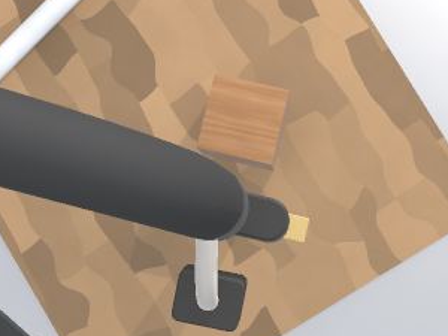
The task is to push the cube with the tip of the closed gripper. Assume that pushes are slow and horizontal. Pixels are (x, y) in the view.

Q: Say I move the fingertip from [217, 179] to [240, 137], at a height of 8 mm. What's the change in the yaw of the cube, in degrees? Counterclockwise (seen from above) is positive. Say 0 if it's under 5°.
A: 0
